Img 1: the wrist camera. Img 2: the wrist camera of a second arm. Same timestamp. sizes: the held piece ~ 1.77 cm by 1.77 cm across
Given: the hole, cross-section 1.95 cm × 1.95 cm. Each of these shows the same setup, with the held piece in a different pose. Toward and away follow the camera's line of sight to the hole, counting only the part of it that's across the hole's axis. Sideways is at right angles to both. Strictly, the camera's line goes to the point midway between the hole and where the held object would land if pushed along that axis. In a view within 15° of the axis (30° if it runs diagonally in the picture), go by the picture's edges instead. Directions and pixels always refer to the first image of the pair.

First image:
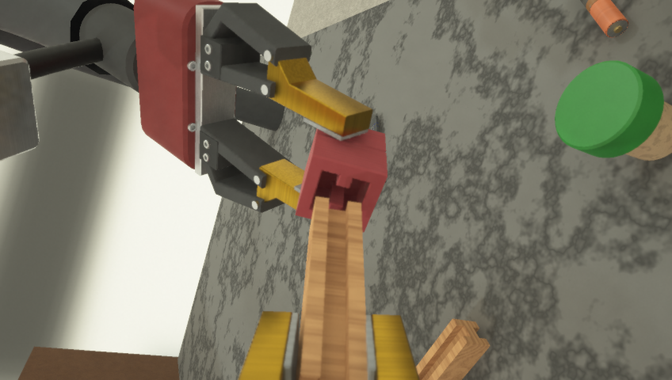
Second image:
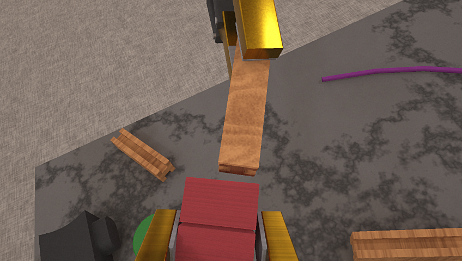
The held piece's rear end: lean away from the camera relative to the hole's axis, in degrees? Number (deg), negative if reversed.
1.9
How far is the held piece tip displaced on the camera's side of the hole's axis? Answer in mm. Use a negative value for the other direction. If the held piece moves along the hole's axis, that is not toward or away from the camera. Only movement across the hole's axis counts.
-4.4

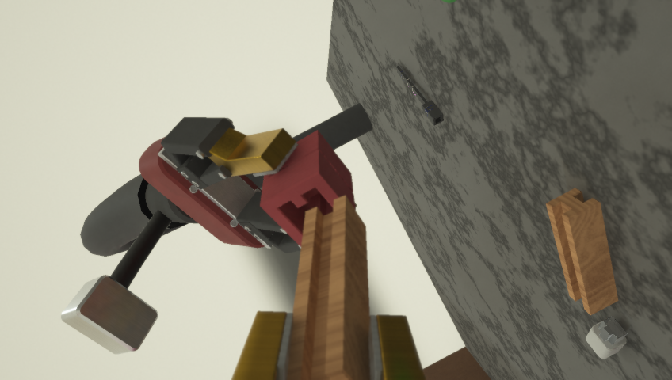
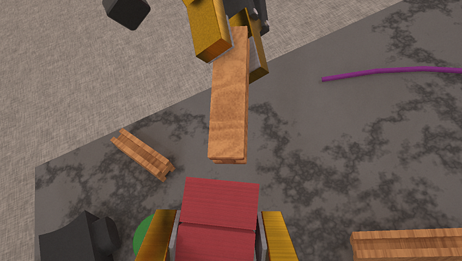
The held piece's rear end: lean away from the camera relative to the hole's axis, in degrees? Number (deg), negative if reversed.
-1.8
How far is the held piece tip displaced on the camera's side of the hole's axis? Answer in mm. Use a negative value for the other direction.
8.9

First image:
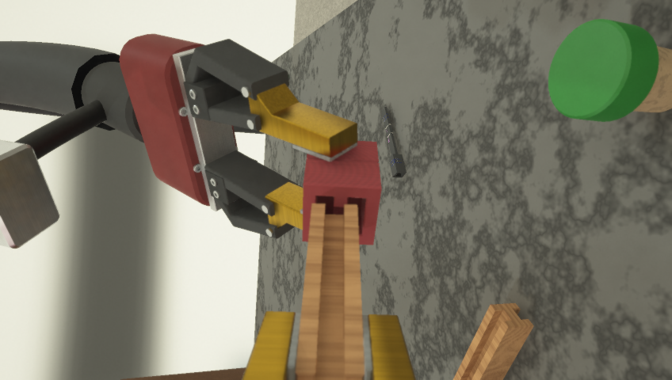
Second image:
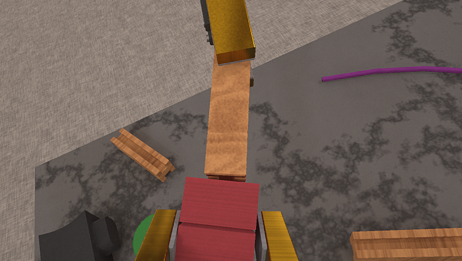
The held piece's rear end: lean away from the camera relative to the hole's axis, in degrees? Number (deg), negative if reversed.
-2.9

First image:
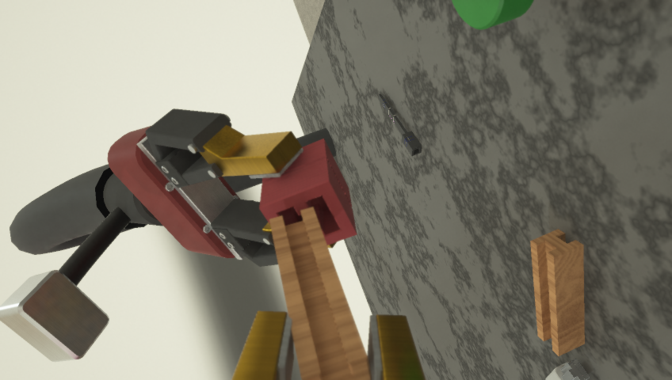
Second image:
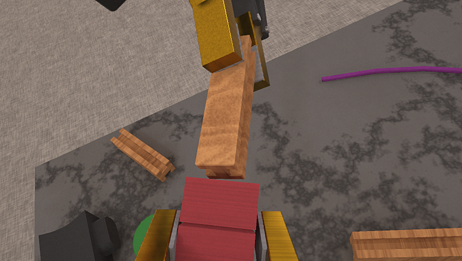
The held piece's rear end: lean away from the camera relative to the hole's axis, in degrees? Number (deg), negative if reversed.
-4.3
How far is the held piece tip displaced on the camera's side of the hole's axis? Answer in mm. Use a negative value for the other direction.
0.1

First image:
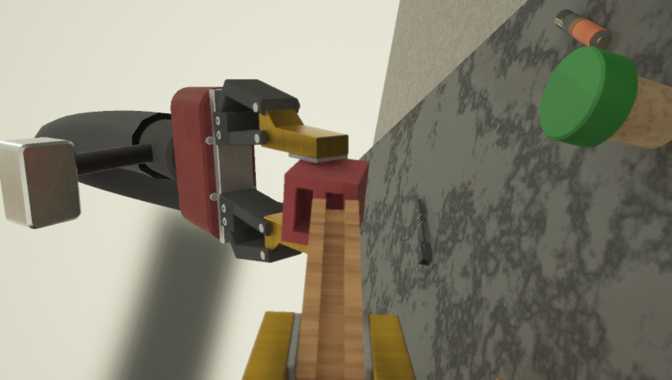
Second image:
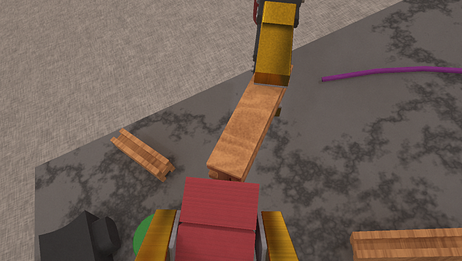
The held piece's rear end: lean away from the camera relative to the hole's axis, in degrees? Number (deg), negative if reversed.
12.1
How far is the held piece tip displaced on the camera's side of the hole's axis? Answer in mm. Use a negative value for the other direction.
5.0

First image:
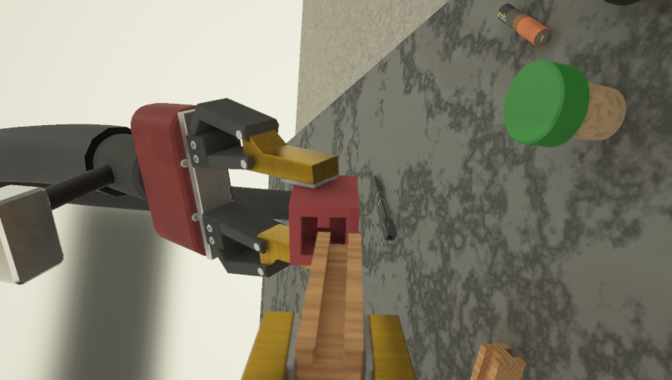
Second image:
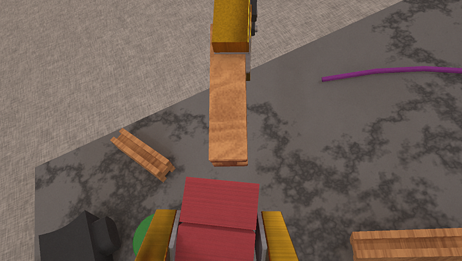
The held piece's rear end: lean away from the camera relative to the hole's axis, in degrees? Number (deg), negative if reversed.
-6.3
